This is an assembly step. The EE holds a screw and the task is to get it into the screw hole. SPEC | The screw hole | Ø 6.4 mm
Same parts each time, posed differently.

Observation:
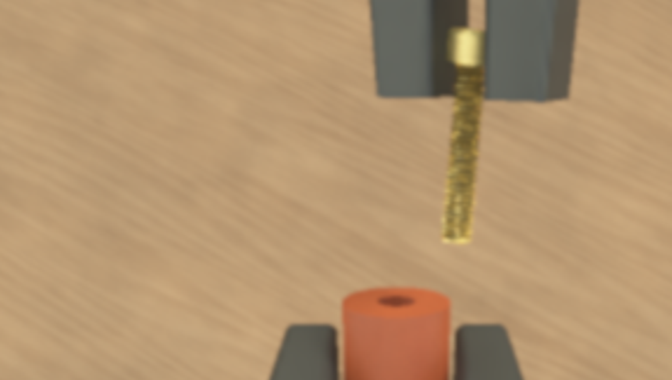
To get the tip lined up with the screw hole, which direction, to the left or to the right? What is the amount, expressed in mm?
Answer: left, 9.5 mm
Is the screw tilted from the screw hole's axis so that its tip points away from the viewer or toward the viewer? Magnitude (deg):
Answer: away, 5.3 degrees
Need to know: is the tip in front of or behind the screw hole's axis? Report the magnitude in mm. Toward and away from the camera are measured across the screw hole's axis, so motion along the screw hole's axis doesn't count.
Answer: in front, 1.3 mm
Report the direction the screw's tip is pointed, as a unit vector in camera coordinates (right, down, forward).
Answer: [-0.07, 0.94, 0.34]

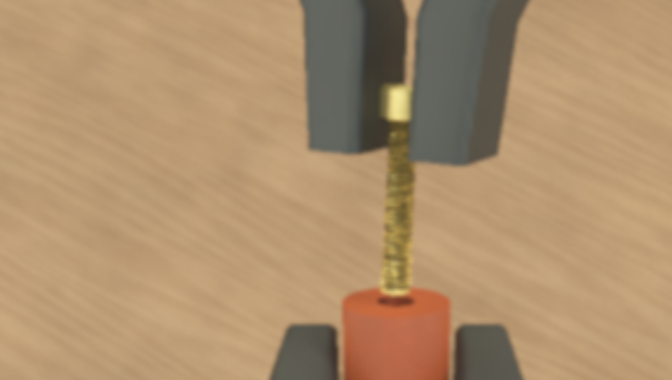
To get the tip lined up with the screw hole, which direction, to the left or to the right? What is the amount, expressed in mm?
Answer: right, 0.2 mm
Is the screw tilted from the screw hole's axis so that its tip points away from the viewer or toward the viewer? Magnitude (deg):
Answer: away, 1.3 degrees
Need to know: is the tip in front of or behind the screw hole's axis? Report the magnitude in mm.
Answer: in front, 0.2 mm
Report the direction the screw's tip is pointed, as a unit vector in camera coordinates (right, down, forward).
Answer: [-0.05, 0.96, 0.27]

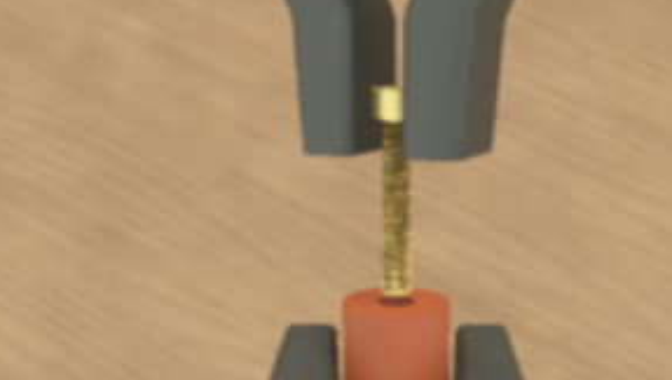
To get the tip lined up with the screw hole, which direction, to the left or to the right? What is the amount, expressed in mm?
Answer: 0.0 mm
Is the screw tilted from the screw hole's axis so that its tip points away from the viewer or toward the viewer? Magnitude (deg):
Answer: 0.0 degrees
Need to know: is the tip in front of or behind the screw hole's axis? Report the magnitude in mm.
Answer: 0.0 mm
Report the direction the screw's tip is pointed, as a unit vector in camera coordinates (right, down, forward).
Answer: [0.00, 0.97, 0.25]

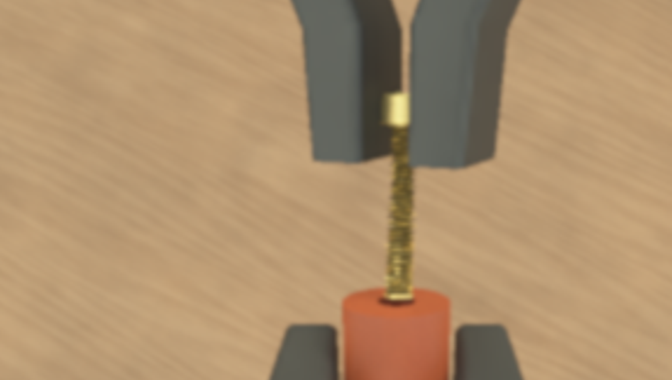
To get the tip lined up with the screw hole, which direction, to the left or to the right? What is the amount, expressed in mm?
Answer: left, 0.4 mm
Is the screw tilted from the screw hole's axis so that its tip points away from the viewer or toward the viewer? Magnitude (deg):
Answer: toward, 7.2 degrees
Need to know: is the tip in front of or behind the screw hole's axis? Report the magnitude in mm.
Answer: behind, 1.3 mm
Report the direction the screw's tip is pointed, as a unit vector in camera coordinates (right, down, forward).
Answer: [-0.04, 0.99, 0.12]

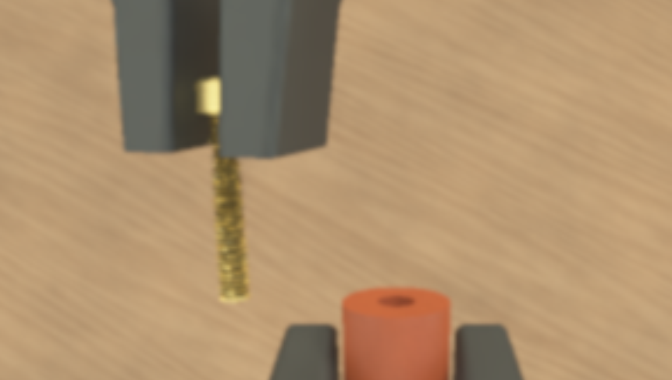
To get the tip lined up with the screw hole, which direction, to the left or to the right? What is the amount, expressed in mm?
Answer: right, 25.4 mm
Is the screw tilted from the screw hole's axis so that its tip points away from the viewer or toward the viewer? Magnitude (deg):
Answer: toward, 3.2 degrees
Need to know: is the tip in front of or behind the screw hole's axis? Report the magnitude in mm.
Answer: in front, 8.7 mm
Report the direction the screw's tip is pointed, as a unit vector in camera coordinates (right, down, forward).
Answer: [0.04, 0.98, 0.19]

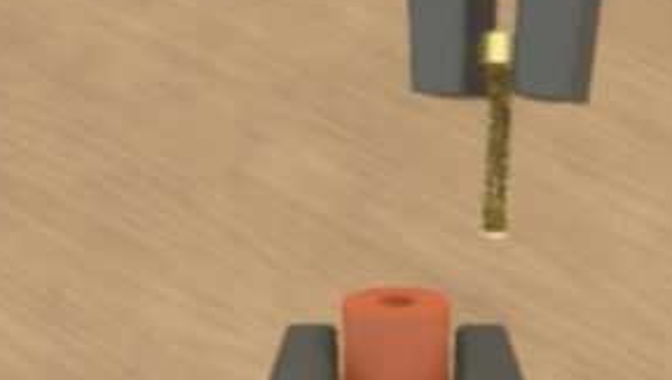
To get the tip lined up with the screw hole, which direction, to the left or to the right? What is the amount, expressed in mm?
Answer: left, 15.9 mm
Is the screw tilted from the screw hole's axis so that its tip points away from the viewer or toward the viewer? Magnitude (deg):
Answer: toward, 5.3 degrees
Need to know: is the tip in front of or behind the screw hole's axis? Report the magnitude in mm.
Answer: behind, 4.0 mm
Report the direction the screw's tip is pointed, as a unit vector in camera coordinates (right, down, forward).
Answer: [-0.04, 0.99, 0.16]

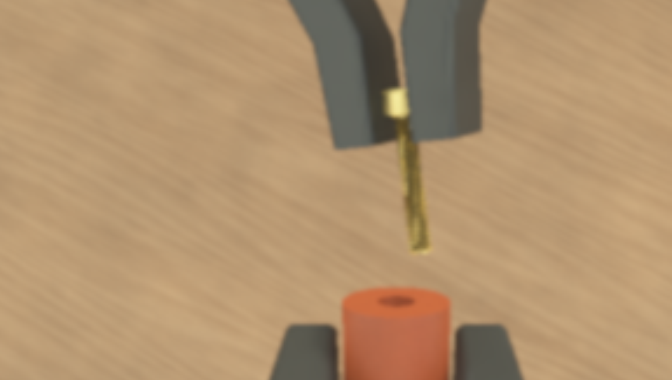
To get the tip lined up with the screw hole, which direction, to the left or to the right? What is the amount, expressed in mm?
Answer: left, 4.4 mm
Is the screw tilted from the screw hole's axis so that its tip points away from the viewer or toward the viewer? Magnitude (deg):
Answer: toward, 2.2 degrees
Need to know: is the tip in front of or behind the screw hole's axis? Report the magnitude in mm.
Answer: behind, 34.5 mm
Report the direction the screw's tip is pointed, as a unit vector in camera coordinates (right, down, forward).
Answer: [0.12, 0.97, 0.21]
